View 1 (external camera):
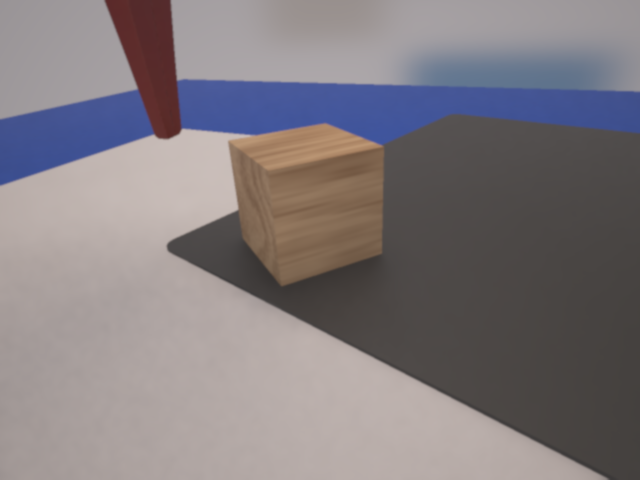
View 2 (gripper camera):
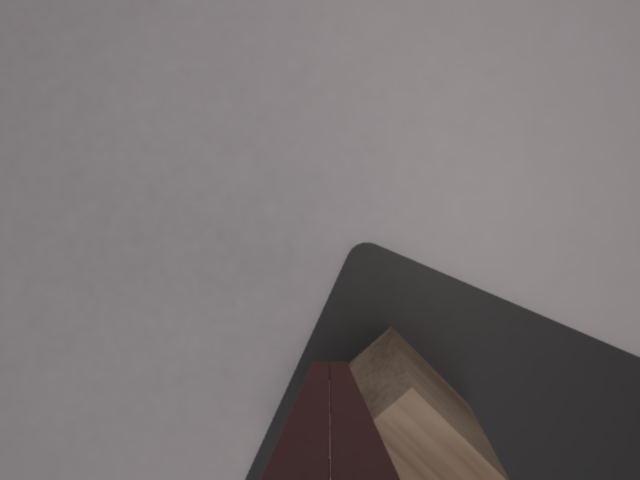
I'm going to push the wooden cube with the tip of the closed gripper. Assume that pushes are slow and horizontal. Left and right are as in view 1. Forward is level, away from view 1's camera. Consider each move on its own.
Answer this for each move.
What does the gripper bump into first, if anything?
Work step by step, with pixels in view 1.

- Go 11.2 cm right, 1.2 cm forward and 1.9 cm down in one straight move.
Path of the gripper's tip: (169, 136) to (428, 158)
Height above the table: 6.2 cm to 4.3 cm
After 5.5 cm, a finger hits the wooden cube at (304, 147).
Answer: The wooden cube

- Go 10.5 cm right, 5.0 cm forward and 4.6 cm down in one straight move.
Path of the gripper's tip: (169, 136) to (397, 184)
Height above the table: 6.2 cm to 1.6 cm
After 2.5 cm, a finger hits the wooden cube at (236, 146).
Answer: The wooden cube
